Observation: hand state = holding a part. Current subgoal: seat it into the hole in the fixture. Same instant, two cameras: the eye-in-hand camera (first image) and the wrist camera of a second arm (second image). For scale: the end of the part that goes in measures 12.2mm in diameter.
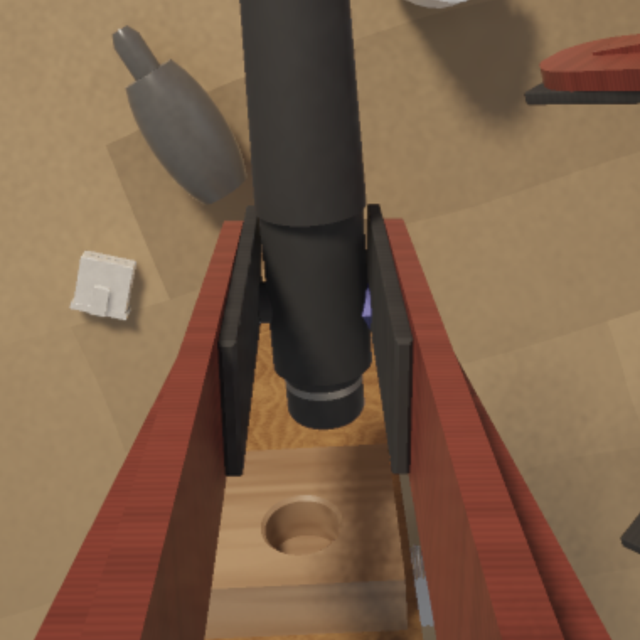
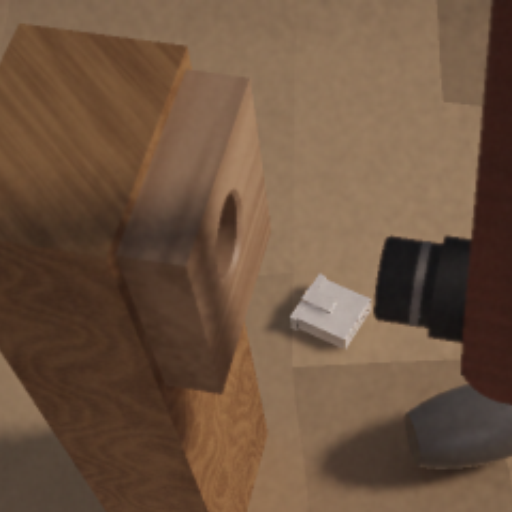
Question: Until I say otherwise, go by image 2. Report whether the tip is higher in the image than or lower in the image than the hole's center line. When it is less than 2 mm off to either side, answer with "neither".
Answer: lower

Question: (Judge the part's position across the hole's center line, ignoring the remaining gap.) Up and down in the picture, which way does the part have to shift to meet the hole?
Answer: Up

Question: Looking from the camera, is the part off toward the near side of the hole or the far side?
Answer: Near side

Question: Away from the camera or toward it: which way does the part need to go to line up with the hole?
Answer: away
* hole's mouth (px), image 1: [301, 523]
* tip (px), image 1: [326, 407]
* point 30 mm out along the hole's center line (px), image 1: [287, 370]
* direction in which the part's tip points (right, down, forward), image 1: [0.07, 0.95, 0.29]
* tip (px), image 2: [381, 278]
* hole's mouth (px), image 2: [230, 236]
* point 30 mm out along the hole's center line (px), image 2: [420, 266]
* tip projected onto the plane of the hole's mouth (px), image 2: [217, 252]
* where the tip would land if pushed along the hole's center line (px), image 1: [336, 536]

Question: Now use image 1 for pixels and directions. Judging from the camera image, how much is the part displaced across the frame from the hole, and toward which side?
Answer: 5.7 mm toward the right

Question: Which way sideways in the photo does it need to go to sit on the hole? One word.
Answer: left

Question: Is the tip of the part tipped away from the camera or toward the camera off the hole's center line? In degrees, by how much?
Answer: 0°
